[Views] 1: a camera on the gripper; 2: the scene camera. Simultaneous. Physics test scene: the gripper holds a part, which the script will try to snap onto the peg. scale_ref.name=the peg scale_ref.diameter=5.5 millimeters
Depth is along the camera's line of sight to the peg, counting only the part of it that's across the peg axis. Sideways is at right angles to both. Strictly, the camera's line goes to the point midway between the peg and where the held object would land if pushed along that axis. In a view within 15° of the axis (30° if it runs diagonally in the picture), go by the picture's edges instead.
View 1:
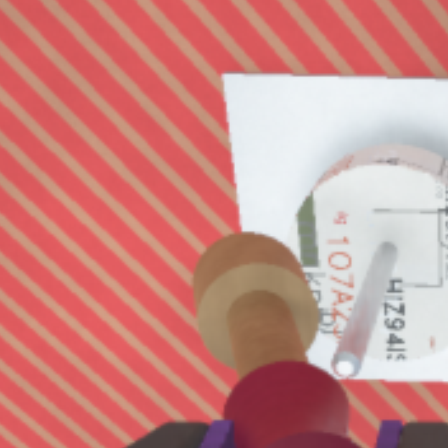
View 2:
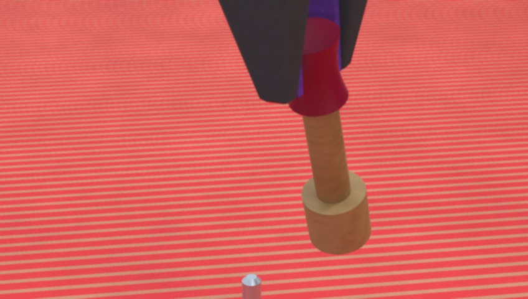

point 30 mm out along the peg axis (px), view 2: [250, 180]
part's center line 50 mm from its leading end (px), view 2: [316, 86]
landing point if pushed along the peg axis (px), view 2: [338, 281]

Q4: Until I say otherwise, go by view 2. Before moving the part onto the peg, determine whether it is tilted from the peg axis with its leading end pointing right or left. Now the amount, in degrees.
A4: right, 8.7°

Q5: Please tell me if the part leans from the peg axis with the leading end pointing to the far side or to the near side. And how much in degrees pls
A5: far side, 17.2°
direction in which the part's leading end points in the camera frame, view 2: [0.17, 0.75, 0.64]
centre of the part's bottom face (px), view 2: [340, 232]
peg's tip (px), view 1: [344, 368]
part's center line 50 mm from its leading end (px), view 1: [291, 430]

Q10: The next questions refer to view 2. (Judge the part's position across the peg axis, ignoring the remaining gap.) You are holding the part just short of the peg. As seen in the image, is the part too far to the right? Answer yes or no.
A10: Yes

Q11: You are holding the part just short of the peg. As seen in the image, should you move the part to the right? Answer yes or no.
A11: No
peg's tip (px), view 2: [251, 276]
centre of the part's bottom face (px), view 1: [249, 284]
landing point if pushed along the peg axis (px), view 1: [272, 250]

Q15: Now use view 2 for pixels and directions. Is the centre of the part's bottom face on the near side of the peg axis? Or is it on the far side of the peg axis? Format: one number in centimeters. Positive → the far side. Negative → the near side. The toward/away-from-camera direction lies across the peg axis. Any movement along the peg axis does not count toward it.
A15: -0.18

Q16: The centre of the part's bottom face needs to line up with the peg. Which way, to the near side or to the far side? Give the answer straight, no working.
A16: far side

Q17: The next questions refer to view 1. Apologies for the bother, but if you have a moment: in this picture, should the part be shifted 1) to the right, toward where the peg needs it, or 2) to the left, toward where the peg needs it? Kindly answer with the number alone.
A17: 1
